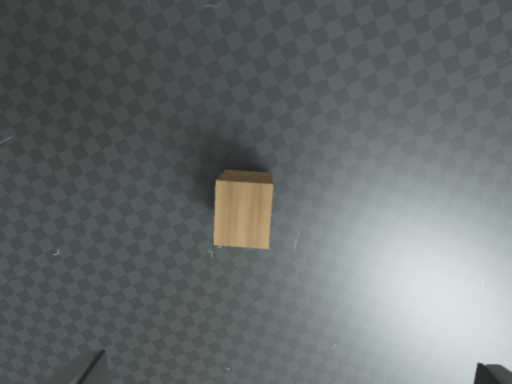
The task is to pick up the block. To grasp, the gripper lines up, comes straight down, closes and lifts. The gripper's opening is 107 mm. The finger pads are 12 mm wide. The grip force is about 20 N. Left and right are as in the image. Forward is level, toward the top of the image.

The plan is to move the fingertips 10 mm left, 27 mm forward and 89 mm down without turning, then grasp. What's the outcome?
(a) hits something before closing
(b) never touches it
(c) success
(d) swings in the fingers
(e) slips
c

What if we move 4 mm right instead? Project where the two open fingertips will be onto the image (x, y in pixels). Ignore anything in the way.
(121, 366) and (487, 379)

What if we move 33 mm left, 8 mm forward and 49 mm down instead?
(88, 265) and (327, 271)

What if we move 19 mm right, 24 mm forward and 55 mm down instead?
(204, 228) and (445, 233)

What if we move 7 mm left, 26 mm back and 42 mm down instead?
(145, 344) and (386, 352)
